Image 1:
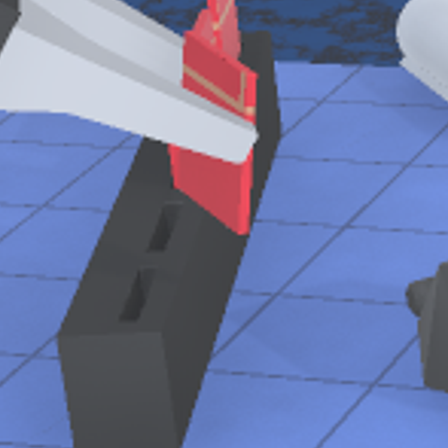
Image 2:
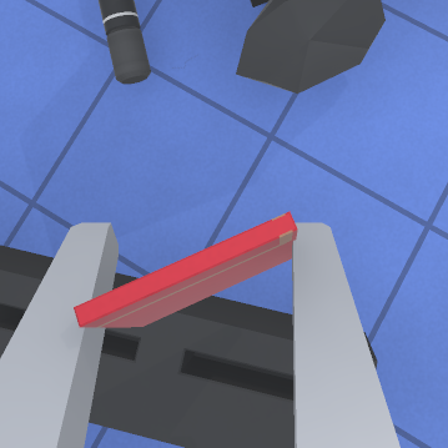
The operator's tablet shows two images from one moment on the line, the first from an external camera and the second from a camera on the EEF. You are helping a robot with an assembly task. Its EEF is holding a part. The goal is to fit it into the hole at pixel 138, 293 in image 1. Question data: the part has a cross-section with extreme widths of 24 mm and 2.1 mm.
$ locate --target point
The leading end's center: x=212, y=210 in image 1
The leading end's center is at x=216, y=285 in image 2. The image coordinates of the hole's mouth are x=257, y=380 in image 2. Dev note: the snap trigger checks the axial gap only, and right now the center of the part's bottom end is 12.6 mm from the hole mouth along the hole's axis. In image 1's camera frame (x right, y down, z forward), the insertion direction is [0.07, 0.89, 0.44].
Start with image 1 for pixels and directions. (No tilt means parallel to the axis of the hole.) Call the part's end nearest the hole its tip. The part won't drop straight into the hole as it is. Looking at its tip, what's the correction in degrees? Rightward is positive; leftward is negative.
+9°
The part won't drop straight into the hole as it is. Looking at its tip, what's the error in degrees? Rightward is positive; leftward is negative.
-9°
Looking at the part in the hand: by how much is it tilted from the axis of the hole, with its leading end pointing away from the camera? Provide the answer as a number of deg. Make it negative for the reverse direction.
3
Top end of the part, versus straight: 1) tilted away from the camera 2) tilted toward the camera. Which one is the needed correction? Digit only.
1
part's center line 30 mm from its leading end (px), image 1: x=219, y=62
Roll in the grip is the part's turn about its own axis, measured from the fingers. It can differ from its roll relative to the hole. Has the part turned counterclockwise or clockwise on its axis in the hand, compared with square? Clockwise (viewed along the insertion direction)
counterclockwise
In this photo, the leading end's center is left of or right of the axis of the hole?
right
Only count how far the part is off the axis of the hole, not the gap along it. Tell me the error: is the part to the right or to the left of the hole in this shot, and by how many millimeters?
To the right, 16.0 millimeters
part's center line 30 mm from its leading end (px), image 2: x=190, y=269
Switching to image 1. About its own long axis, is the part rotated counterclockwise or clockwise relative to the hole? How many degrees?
counterclockwise, 36°
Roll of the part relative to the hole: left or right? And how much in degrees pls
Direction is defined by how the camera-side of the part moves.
right, 36°
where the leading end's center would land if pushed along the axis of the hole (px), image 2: x=227, y=276
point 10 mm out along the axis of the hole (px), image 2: x=252, y=397
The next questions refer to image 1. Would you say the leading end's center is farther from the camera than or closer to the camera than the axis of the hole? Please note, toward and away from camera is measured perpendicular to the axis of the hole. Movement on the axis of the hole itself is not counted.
farther
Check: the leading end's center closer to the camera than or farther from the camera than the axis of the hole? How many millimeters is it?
farther, 5.6 mm
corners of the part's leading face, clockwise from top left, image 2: x=137, y=313, x=286, y=245, x=292, y=258, x=142, y=327
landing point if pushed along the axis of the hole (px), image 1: x=220, y=271
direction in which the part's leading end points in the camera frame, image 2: [0.00, 0.36, 0.93]
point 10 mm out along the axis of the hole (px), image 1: x=131, y=245
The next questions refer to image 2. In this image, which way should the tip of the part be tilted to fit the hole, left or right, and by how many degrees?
Right, 3 degrees
